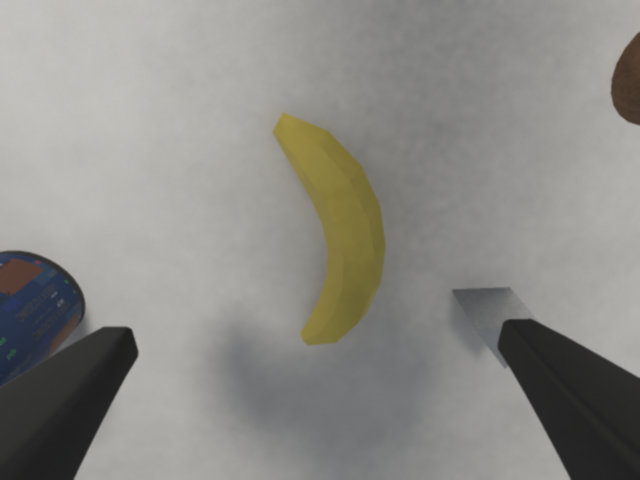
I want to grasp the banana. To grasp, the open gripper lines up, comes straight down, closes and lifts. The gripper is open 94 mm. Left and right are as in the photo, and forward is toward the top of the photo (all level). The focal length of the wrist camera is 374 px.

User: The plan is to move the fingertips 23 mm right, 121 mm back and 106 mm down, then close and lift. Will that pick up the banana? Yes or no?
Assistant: No

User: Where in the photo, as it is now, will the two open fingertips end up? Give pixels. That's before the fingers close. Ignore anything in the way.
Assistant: (280, 373) and (424, 370)

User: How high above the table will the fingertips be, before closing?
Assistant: 21 mm

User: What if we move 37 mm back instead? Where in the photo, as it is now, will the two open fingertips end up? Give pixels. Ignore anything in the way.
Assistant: (162, 437) and (473, 430)

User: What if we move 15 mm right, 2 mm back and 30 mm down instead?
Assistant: (222, 281) and (504, 276)

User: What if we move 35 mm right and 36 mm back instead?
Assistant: (278, 433) and (589, 426)

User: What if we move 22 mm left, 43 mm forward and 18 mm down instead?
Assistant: (39, 156) and (417, 151)

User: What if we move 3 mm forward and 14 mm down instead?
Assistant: (154, 298) and (480, 292)

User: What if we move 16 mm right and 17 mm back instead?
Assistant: (208, 388) and (545, 381)

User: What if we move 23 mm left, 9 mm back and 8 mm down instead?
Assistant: (73, 346) and (402, 340)
